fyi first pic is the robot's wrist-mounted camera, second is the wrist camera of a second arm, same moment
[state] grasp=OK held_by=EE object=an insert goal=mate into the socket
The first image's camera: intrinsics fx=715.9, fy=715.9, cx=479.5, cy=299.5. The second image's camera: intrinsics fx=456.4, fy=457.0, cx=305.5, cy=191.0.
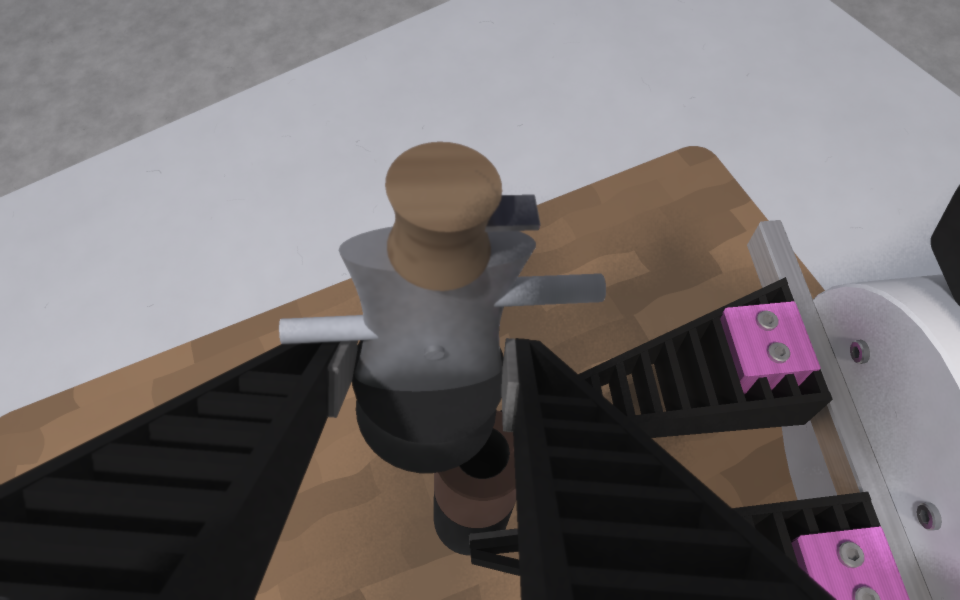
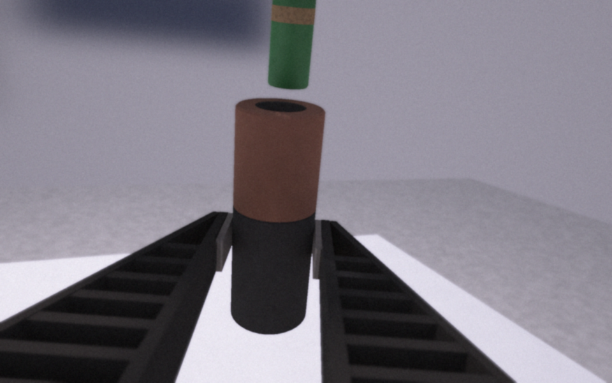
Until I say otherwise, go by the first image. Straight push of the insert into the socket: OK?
Not yet. Swing the insert's tail end 2 deg left, pivoting on its tip. Move the insert 10 mm right and 1 mm away from the camera. Then guide it straight in.
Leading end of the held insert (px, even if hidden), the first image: (423, 448)
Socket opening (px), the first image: (482, 451)
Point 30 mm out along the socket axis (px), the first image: (495, 381)
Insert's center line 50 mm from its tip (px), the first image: (435, 294)
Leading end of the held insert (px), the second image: (287, 85)
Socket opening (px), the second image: (280, 106)
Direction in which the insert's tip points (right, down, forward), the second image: [-0.09, 0.91, 0.41]
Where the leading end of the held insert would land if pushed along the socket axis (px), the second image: (287, 96)
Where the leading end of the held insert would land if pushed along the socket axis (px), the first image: (423, 453)
